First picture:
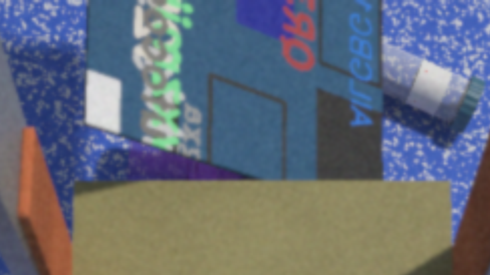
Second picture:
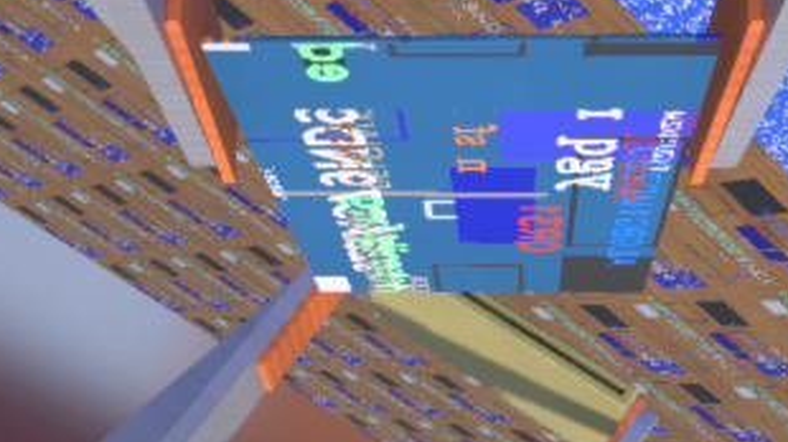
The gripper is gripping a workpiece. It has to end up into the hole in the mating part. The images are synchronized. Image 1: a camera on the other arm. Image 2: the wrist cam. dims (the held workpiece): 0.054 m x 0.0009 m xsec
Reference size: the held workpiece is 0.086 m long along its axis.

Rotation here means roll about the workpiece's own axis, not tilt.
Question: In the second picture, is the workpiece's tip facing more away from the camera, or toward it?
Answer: Away
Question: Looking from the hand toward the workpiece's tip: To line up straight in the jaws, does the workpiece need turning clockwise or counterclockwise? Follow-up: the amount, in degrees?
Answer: 1° counterclockwise
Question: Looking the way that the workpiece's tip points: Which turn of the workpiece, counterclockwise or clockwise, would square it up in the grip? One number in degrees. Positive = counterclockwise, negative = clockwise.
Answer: +1
